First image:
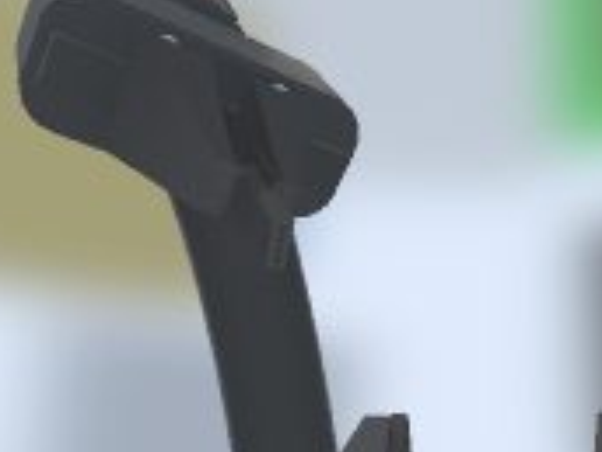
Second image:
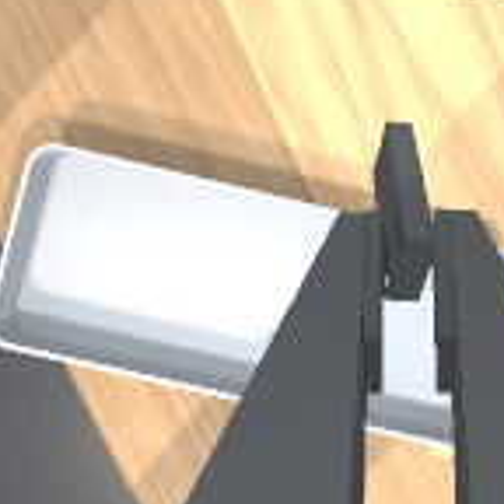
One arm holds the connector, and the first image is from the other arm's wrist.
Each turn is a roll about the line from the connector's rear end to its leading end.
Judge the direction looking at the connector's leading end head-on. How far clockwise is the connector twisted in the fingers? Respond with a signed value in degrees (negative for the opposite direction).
-13
